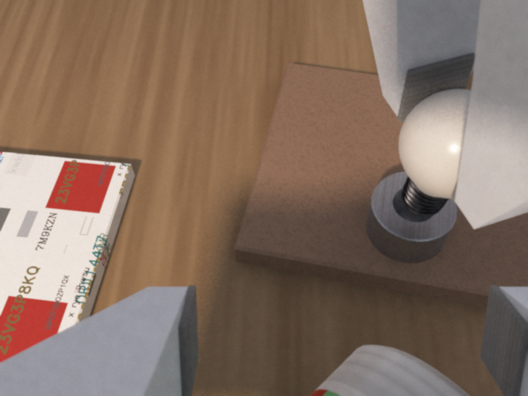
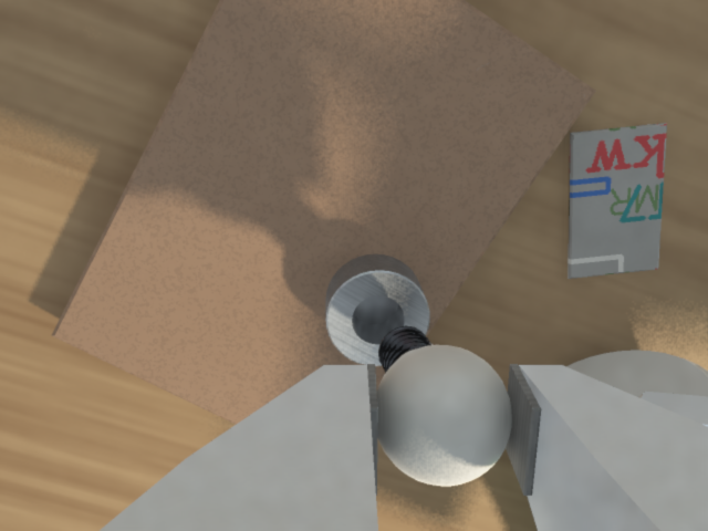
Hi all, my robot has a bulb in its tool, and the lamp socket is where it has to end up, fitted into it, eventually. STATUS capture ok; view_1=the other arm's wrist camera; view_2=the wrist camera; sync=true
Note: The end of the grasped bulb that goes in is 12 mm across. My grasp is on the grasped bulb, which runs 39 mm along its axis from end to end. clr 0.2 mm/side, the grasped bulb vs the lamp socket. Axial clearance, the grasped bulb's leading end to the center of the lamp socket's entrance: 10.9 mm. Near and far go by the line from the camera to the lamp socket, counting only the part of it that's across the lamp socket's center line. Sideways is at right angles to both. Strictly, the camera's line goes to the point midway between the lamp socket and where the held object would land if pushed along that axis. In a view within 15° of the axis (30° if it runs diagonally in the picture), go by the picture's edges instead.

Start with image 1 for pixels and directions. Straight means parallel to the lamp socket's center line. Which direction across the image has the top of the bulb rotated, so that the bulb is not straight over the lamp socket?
Right
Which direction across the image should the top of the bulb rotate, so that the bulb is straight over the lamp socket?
Left
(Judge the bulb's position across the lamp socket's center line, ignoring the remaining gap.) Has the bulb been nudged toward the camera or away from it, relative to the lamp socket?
Toward it
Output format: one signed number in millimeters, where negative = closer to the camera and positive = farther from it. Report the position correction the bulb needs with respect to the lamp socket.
5.1
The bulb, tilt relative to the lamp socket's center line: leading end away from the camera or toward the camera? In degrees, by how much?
Away, 6.0 degrees
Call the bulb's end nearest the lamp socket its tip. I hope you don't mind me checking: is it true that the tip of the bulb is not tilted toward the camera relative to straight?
Yes
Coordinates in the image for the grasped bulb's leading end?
(422, 197)
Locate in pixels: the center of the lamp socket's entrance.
(414, 204)
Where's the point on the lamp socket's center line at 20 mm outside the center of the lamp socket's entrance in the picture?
(429, 161)
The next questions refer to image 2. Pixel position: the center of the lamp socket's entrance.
(378, 320)
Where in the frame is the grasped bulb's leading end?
(403, 349)
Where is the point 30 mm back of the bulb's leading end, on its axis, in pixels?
(447, 423)
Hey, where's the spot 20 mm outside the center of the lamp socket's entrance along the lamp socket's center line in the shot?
(386, 359)
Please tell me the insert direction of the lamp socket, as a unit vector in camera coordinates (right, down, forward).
[-0.04, -0.32, 0.95]
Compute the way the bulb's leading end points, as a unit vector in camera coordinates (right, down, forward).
[-0.19, -0.31, 0.93]
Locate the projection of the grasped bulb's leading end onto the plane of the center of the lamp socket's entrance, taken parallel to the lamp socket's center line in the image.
(398, 329)
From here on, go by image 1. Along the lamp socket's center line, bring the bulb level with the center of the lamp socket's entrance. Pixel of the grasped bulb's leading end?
(414, 219)
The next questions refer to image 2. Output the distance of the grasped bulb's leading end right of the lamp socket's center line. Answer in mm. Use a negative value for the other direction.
4.0
